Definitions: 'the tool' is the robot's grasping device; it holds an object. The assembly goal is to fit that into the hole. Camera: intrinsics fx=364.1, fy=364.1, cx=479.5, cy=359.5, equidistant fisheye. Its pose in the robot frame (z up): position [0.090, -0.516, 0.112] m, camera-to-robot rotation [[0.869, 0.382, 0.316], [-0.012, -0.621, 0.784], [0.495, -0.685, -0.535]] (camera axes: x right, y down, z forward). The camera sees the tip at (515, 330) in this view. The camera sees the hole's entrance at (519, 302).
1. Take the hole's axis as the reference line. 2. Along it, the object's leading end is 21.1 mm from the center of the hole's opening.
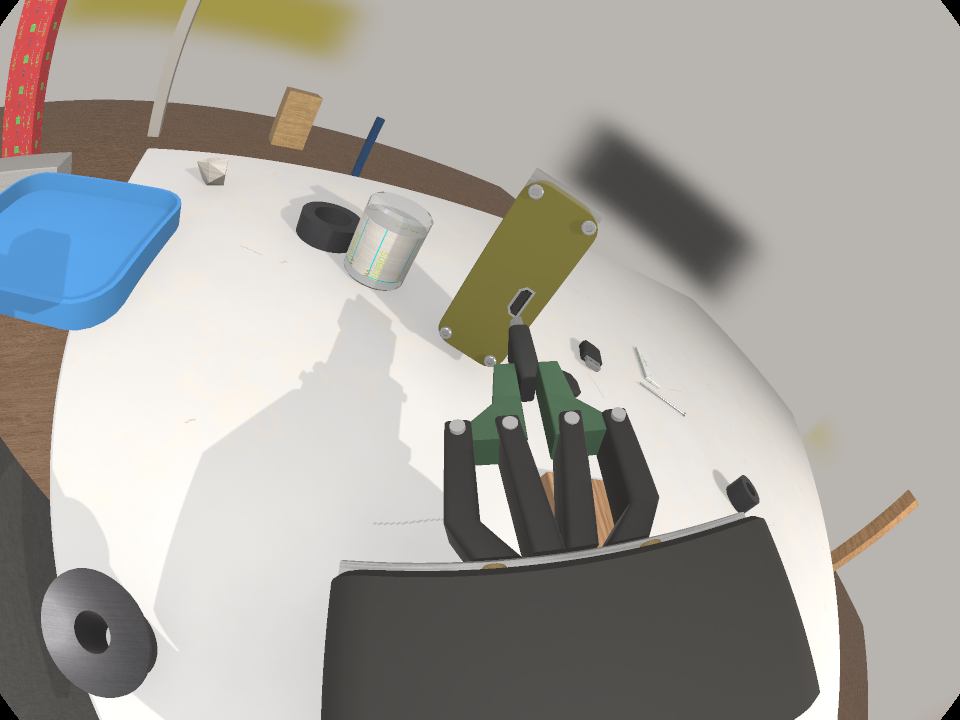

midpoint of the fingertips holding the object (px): (525, 376)
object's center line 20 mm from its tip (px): (522, 361)
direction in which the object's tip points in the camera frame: [-0.06, -0.66, 0.75]
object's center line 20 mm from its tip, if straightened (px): (507, 352)
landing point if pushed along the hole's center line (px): (521, 311)
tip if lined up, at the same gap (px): (513, 320)
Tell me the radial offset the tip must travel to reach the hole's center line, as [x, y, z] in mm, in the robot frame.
[-3.0, 0.8, 3.4]
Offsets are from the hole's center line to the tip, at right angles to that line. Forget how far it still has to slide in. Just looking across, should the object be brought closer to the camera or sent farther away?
closer
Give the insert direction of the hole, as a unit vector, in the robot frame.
[0.27, 0.96, 0.00]
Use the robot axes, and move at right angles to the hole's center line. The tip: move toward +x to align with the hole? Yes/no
no
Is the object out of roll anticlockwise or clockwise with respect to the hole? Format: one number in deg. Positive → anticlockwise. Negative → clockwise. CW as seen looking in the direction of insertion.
31.0
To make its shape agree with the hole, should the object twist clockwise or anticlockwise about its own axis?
clockwise
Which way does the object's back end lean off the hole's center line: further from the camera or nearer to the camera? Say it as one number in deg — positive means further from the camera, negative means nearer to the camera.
6.5
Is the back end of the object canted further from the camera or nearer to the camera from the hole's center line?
further
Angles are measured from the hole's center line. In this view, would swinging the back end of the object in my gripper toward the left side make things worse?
No
